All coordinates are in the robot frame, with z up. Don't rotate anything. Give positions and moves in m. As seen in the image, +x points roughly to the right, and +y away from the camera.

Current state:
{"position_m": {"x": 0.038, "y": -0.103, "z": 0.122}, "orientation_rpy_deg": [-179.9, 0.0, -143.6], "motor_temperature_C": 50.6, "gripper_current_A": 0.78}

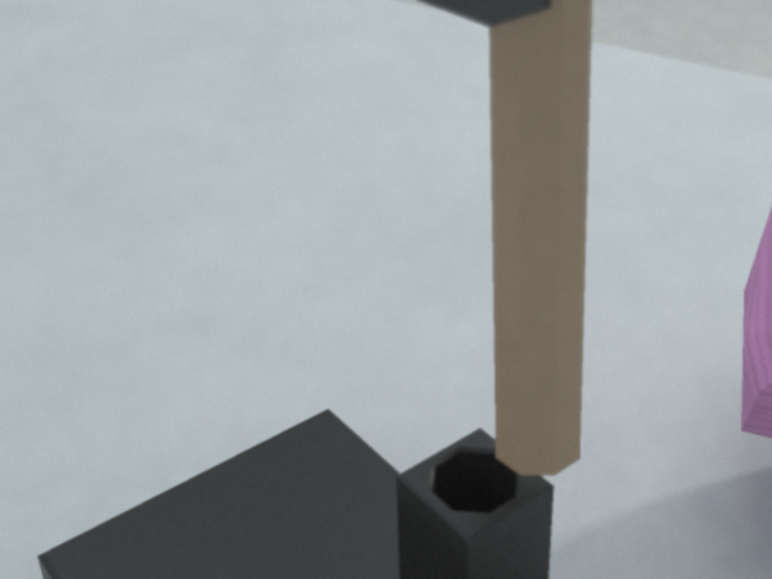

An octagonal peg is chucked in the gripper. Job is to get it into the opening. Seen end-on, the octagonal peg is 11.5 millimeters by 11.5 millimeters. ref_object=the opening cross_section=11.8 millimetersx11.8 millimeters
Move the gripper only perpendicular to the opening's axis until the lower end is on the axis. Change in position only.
{"x": -0.009, "y": 0.001, "z": 0.000}
